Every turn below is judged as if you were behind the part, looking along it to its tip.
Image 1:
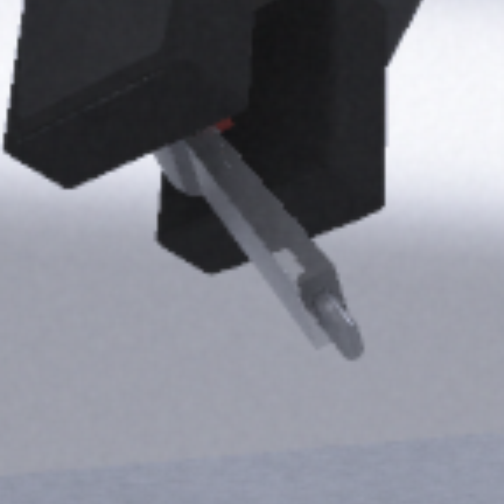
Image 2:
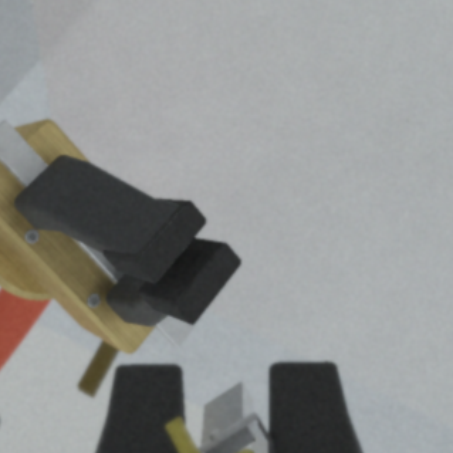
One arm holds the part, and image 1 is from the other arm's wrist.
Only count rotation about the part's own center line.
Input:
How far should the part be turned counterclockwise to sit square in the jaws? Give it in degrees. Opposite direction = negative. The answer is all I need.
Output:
-30
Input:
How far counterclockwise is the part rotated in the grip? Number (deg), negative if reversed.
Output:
30
